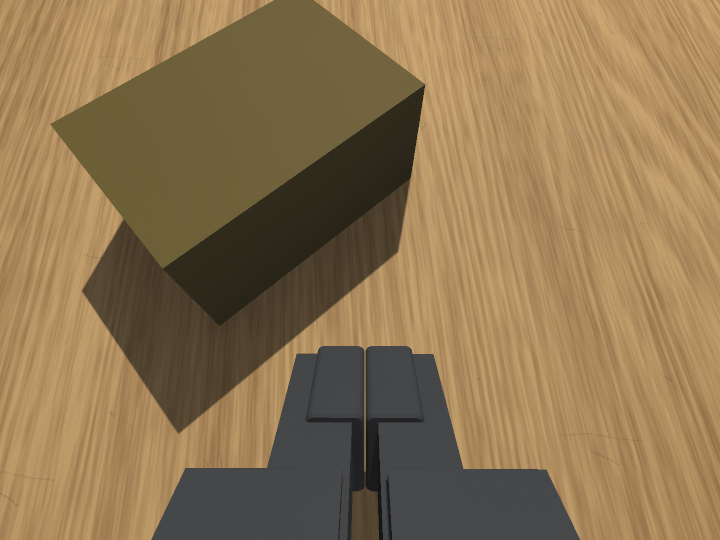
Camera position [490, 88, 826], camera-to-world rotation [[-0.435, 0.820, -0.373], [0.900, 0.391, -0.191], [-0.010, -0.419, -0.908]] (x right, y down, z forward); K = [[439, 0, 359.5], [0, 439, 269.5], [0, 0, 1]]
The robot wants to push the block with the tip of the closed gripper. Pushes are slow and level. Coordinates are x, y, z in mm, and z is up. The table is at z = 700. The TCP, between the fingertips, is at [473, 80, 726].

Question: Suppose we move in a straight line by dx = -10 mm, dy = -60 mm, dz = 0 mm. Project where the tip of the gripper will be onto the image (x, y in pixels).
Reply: [172, 243]

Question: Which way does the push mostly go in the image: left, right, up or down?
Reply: left

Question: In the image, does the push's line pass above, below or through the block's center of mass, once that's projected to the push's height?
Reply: Below it

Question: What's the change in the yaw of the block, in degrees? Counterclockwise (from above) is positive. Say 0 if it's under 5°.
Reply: -25

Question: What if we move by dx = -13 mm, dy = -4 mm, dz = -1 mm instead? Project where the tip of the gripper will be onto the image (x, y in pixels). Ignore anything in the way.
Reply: [371, 323]

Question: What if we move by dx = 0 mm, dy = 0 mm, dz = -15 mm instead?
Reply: [364, 390]

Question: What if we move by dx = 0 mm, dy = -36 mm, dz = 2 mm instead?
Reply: [226, 310]
